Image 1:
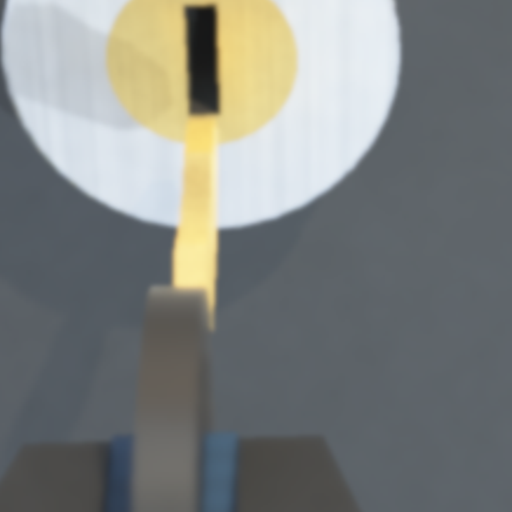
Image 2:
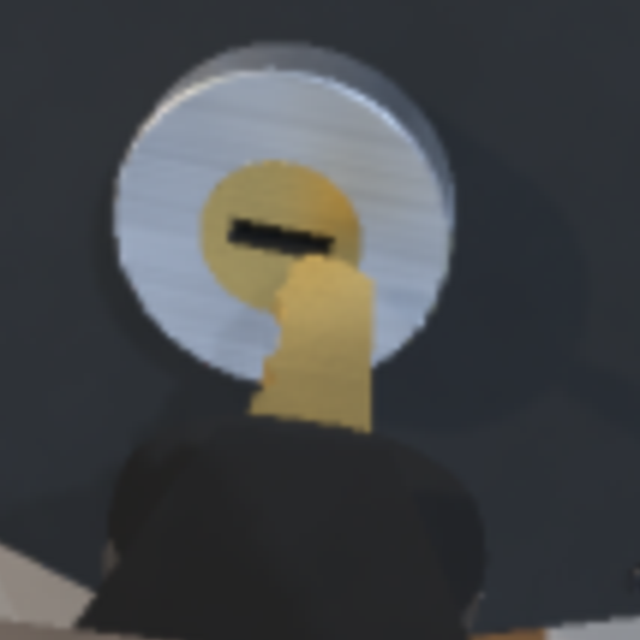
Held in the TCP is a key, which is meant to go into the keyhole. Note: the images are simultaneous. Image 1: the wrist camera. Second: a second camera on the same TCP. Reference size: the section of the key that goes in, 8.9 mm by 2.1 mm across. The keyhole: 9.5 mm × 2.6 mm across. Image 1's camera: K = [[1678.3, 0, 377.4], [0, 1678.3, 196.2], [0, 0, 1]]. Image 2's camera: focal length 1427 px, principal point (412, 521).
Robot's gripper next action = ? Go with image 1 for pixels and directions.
Swing the key's rear end 5° nearer to the camera, pivoting on its tip. Shift the key 4.3 mm nearer to the camera. Then guide it straight in.
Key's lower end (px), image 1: (203, 133)
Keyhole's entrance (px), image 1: (202, 60)
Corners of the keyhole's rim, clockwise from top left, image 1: (183, 4), (217, 3), (221, 115), (188, 115)
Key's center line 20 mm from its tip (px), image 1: (193, 292)
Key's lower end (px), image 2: (321, 267)
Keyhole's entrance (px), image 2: (280, 240)
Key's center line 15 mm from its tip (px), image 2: (315, 348)
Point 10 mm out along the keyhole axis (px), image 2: (263, 286)
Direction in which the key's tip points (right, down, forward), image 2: [-0.02, -0.58, 0.81]
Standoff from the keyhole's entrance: 4.0 mm
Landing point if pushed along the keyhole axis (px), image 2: (327, 249)
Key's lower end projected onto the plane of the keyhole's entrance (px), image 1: (204, 110)
